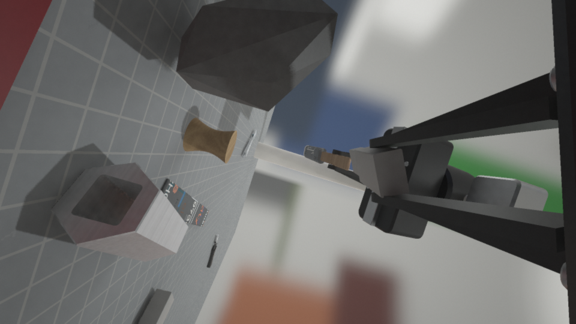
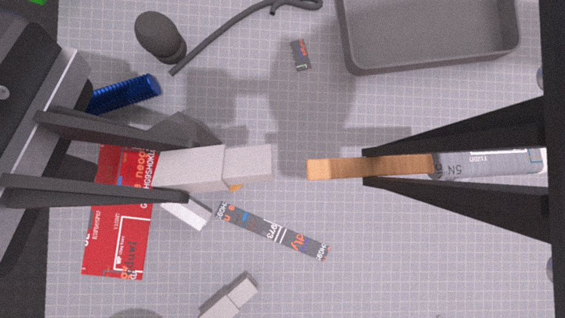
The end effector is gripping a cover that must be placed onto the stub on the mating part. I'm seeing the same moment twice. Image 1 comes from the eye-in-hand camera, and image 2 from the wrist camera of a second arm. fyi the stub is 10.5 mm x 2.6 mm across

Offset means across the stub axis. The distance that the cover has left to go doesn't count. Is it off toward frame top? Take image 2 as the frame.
Yes
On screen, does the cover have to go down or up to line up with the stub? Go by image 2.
Down
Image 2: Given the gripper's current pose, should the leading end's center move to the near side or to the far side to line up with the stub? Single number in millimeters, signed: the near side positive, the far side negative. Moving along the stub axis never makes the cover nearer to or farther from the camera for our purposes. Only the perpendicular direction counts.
2.9
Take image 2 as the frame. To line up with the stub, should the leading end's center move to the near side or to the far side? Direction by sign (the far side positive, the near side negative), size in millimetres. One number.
-2.9
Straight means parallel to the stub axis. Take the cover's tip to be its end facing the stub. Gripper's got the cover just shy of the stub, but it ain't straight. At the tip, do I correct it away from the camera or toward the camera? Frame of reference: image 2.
Away
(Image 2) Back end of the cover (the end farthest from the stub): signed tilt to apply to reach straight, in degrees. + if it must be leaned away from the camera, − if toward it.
-12°
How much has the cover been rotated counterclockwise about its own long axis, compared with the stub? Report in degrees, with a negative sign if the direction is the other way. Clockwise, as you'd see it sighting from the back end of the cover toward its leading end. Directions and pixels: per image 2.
24
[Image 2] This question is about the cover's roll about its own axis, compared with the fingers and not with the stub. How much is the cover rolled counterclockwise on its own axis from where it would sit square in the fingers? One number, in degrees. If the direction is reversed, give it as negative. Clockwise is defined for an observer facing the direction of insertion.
11
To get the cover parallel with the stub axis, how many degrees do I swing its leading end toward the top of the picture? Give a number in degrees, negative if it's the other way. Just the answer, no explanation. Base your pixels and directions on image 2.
-3
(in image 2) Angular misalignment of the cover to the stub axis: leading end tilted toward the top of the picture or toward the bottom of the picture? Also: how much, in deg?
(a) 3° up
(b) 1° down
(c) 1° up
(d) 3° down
a
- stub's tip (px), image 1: (348, 164)
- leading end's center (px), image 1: (357, 159)
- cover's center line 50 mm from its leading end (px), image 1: (385, 171)
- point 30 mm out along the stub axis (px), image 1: (368, 170)
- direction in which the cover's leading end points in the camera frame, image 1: [0.07, -0.12, 0.99]
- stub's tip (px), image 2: (306, 169)
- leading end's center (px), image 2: (272, 162)
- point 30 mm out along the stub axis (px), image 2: (245, 173)
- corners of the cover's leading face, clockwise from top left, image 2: (270, 143), (273, 152), (274, 181), (271, 173)
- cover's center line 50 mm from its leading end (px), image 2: (176, 172)
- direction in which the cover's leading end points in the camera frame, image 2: [0.99, -0.11, -0.06]
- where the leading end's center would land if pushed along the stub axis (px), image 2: (304, 160)
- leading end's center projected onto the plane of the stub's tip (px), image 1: (347, 157)
